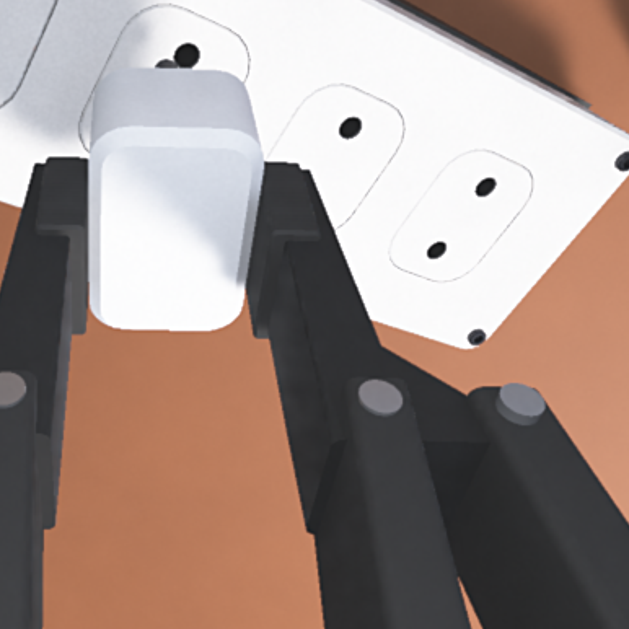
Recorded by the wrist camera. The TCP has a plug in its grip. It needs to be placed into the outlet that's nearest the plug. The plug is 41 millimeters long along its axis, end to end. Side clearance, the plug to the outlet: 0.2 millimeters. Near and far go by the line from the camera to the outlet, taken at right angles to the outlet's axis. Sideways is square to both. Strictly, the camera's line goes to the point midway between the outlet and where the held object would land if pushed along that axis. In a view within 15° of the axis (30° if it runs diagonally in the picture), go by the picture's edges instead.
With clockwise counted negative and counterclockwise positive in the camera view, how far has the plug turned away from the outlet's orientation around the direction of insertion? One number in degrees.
+26°
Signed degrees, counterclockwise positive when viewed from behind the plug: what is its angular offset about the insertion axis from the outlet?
+26
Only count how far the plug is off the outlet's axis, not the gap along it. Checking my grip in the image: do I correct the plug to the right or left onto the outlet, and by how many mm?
Right, 2 mm
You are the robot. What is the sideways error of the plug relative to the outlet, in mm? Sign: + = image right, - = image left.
-2 mm
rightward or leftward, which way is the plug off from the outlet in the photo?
leftward
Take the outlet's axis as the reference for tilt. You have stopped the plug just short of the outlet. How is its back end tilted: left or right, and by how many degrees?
Left, 12°
